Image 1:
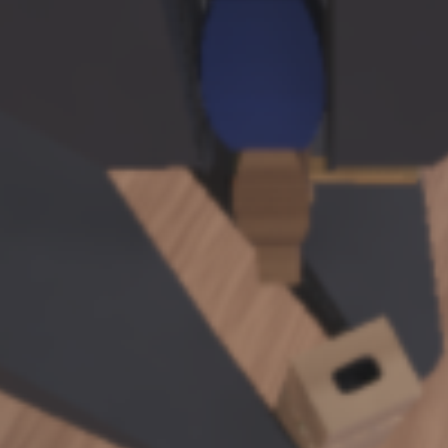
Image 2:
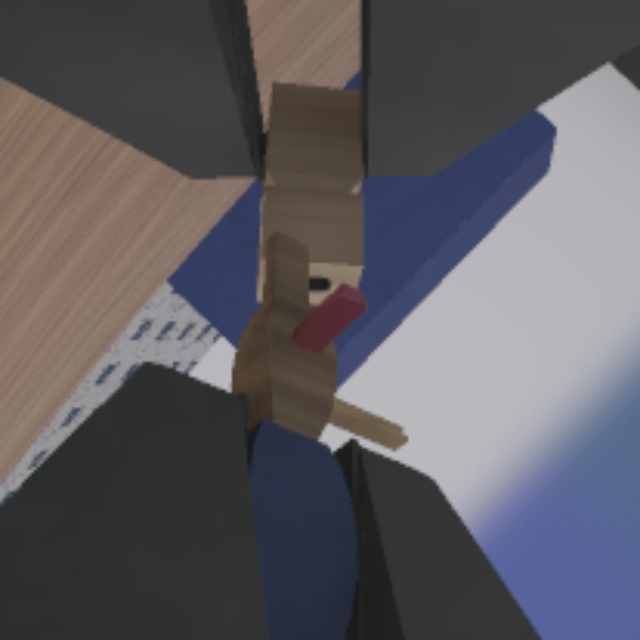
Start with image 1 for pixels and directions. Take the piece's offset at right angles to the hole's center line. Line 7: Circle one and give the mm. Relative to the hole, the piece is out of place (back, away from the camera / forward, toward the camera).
Back, away from the camera, 5.0 mm
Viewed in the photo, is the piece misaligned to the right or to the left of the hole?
Left
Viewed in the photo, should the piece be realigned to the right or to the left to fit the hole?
Right
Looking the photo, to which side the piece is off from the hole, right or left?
Left
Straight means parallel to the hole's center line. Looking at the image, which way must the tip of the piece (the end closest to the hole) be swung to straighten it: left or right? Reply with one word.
left
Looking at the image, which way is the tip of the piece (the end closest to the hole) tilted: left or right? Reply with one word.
right
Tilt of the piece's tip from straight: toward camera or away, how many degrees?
Toward, 9°
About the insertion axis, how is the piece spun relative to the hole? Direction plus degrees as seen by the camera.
CW 28°
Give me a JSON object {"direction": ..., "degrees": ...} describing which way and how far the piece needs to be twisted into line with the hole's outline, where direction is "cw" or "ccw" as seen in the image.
{"direction": "ccw", "degrees": 28}
